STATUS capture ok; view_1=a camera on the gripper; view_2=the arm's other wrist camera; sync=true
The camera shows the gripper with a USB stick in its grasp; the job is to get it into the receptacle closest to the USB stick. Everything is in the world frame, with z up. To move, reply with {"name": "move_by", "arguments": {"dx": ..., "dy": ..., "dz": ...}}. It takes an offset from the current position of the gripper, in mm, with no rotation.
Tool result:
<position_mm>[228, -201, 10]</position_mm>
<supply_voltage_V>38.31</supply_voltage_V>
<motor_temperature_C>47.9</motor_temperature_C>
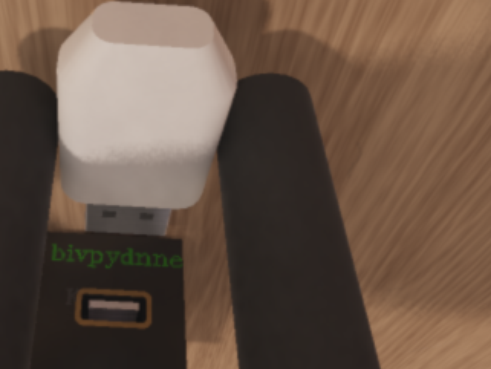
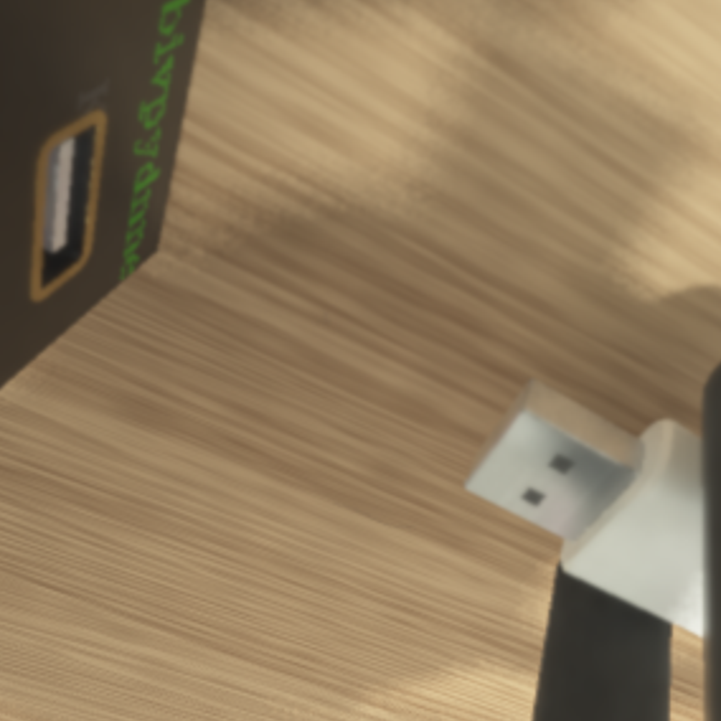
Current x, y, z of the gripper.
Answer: [228, -201, 10]

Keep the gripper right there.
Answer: {"name": "move_by", "arguments": {"dx": 0, "dy": 0, "dz": 0}}

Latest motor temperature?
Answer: 47.9 C
